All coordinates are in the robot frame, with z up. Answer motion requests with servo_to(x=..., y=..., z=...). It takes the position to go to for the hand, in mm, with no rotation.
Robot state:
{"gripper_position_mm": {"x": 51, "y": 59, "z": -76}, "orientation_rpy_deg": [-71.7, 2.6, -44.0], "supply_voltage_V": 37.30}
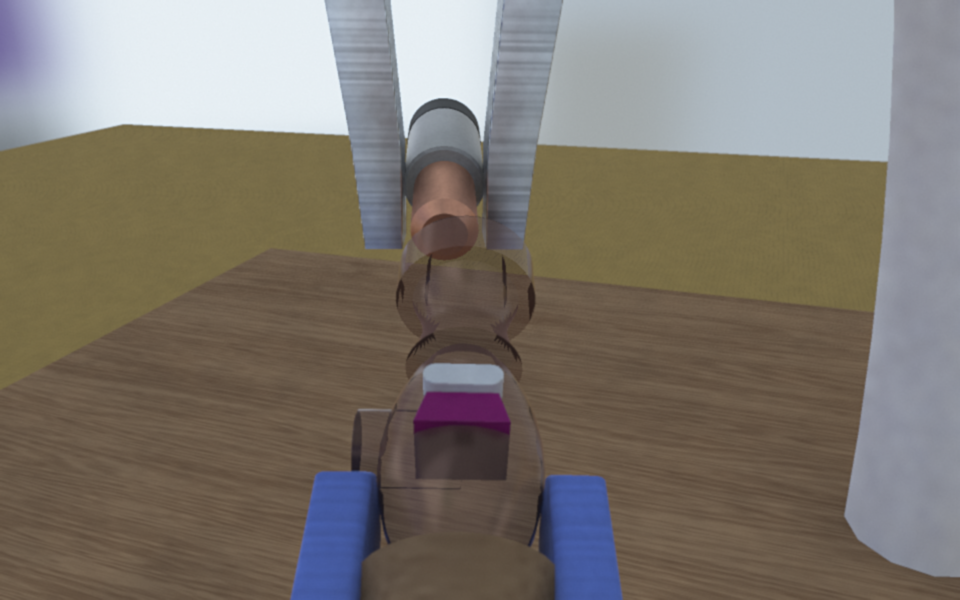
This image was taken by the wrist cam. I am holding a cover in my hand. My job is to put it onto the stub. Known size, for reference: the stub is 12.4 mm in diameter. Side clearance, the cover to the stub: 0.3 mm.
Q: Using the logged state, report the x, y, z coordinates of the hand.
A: {"x": 51, "y": 59, "z": -76}
